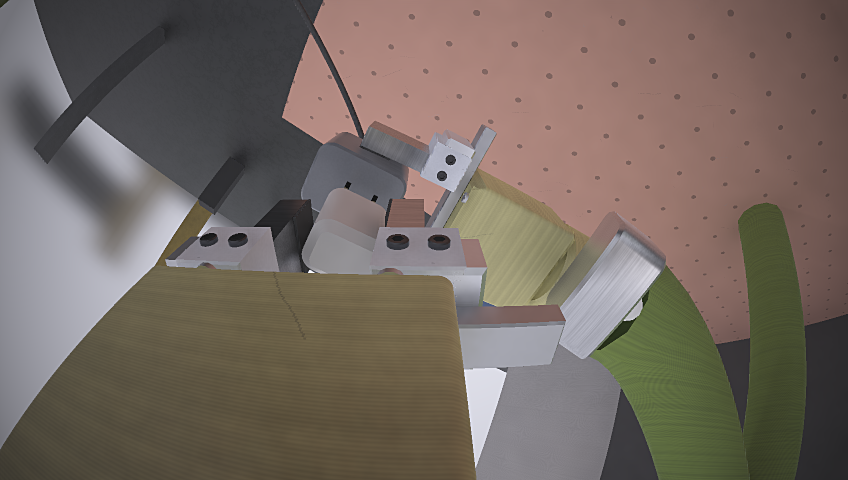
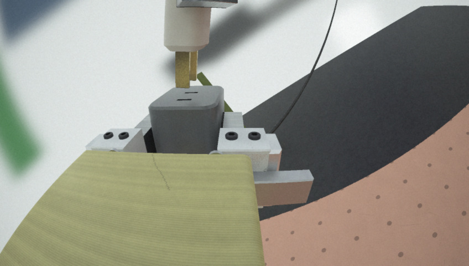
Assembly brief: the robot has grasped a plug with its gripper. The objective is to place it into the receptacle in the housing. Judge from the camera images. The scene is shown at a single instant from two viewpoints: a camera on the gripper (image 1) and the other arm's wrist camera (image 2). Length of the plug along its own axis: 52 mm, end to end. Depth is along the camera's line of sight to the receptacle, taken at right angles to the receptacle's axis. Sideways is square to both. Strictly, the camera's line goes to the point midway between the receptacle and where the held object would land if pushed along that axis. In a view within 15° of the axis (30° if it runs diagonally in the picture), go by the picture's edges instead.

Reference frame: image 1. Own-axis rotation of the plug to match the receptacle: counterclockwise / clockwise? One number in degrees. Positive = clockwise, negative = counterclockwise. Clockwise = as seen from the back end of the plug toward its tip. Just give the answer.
-1
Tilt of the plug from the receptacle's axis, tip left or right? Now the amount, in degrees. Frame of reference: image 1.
4 deg left
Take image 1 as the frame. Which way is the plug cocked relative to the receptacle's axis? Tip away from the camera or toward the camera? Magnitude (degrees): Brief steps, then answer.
If it were straight, the plug would be seen about 23° from end-on
It's seen about 18° from end-on
Its back end leans 23 - 18 = 5° toward the camera, so its tip points away from the camera
Answer: 5 deg away
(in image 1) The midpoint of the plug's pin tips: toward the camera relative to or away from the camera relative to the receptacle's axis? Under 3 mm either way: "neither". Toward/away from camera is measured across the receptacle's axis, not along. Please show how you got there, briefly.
Image 1: tip at (356, 200), receptacle at (359, 195)
Image 2: tip at (186, 83), receptacle at (187, 95)
Let g be the gap along the axis, d the offset away from image 1's camera, and s the offset to the right in image 1
s ≈ 0.0 mm
In image 1 it looks 2.3 mm out along the axis: 0.37 g + 0.93 d = 2.3
In image 2 it looks 5.8 mm out along the axis: 0.97 g + 0.07 d - 0.24 s = 5.8
Solving: g = 6.0 mm, d = 0.1 mm
Answer: neither
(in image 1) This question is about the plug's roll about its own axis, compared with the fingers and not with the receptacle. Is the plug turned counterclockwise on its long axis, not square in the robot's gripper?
no
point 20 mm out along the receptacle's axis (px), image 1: (350, 213)
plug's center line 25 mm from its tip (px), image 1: (351, 223)
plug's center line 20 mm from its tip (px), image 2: (187, 41)
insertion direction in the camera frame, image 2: [0.00, 0.90, 0.45]
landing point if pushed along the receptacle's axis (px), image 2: (187, 95)
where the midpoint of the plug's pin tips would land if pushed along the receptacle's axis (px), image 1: (359, 195)
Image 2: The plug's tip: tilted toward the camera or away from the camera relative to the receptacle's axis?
away
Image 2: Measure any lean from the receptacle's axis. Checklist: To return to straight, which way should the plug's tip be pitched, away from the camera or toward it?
The tip should be pitched 6° toward the camera.
